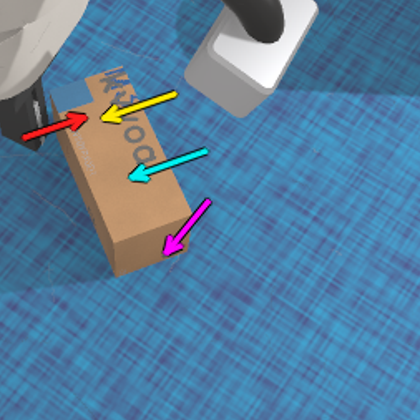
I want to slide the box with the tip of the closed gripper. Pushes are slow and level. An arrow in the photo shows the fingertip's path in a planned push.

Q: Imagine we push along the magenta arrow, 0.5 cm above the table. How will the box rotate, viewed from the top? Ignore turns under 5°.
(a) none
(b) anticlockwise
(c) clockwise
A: c
